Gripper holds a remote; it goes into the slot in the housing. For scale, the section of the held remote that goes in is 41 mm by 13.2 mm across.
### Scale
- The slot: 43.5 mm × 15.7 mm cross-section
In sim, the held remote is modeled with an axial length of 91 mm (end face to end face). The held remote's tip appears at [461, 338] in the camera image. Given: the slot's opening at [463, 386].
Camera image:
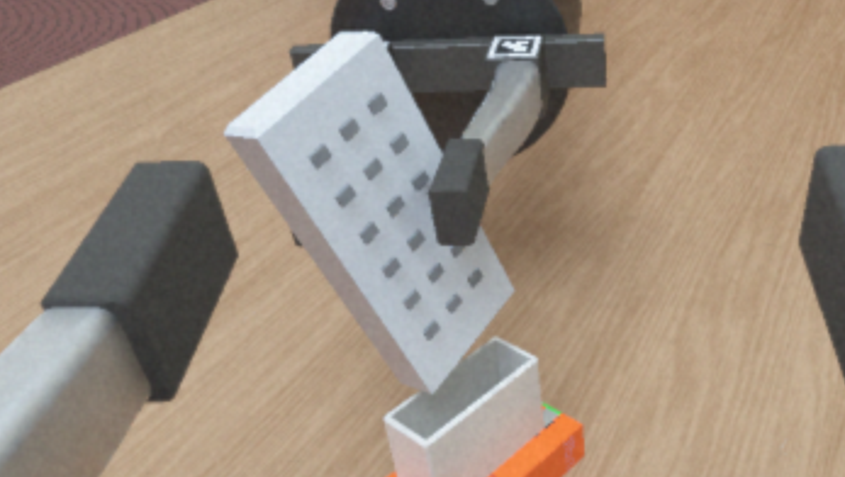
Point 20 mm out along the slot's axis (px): [454, 333]
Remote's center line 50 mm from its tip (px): [382, 211]
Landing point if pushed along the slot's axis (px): [466, 374]
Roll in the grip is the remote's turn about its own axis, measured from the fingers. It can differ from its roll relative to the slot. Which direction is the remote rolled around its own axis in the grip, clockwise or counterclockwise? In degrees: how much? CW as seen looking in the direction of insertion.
Clockwise, 30°
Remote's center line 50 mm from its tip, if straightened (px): [437, 189]
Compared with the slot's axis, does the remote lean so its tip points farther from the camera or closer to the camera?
Farther
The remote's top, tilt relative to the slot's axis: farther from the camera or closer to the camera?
Closer
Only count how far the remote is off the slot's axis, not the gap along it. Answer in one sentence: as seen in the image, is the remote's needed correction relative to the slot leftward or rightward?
Its needed correction is leftward.
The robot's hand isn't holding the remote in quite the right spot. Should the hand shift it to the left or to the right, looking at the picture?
It should shift it to the left.
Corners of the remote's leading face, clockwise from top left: [485, 290], [510, 296], [434, 392], [409, 383]
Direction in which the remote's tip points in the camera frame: [0.34, 0.73, 0.60]
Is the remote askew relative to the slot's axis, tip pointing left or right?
Right
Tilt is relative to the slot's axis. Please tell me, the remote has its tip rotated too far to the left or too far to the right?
Too far to the right.
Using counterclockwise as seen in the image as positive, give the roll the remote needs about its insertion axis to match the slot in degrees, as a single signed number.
-5
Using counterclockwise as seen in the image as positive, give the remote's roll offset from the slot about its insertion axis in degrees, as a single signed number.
5
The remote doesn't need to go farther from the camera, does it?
No, it doesn't.
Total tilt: 18°
